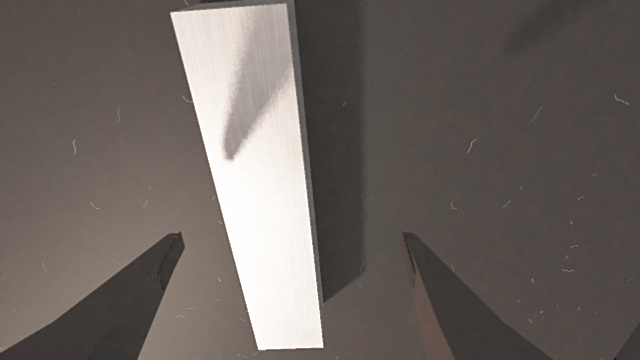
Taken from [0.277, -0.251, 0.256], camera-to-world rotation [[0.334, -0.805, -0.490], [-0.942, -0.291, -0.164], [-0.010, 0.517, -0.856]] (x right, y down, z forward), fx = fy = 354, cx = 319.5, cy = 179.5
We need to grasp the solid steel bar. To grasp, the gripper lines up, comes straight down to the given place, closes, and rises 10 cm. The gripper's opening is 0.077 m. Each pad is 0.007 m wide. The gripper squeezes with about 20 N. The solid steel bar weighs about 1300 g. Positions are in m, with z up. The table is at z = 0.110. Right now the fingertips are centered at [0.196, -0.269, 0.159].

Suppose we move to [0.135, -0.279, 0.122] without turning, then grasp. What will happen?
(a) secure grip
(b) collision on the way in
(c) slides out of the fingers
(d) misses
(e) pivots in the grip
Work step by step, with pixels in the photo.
Open fingertips: [209, 279] and [354, 279]
Their height above the table: 0.012 m
Way in: clear.
The fingers overlap it by 0.017 m from their tips.
Width at the pads: 0.035 m
Once gripped, the pads press on it head-on.
Weight: about 1300 g
Center of mass: [272, 207], 0.049 m horizontally from the middle of where it's gripped
That's more twist than the pads can resist.
Answer: e
